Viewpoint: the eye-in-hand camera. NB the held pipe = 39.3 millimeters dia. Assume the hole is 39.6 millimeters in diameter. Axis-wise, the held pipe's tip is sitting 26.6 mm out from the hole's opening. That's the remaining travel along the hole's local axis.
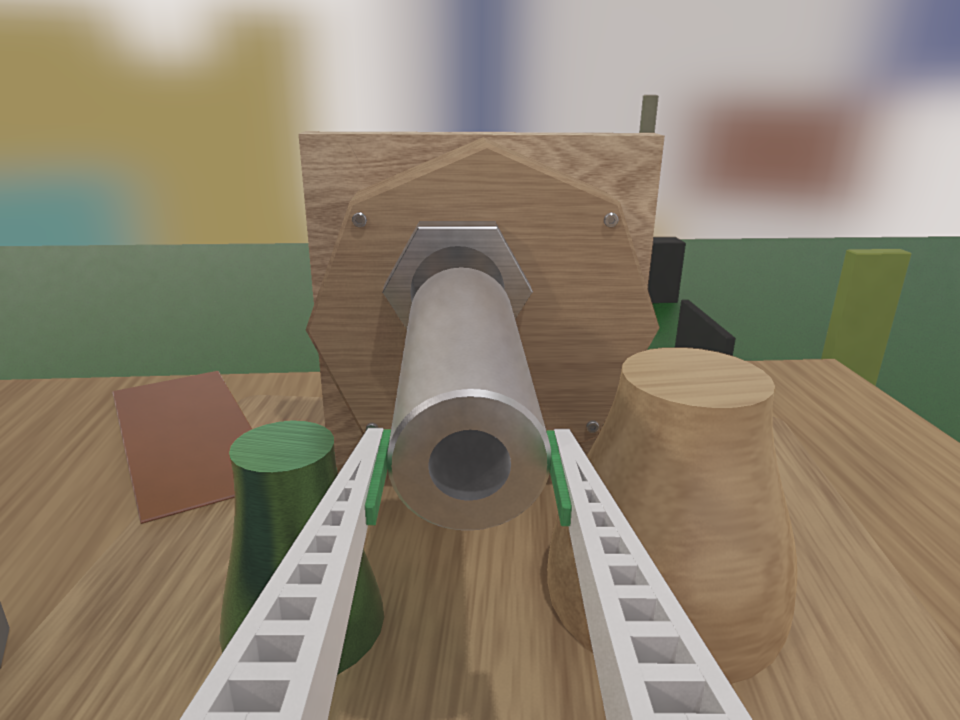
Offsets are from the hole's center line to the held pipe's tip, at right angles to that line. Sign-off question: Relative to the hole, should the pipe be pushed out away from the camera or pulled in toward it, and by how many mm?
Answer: In toward the camera, 2 mm
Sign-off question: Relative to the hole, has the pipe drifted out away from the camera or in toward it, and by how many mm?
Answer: Out away from the camera, 2 mm
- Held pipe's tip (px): [461, 317]
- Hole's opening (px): [457, 292]
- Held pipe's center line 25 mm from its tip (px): [462, 341]
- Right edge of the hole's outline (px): [504, 290]
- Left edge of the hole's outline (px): [410, 295]
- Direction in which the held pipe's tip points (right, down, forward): [-0.04, -0.40, 0.92]
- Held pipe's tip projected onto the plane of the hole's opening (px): [460, 296]
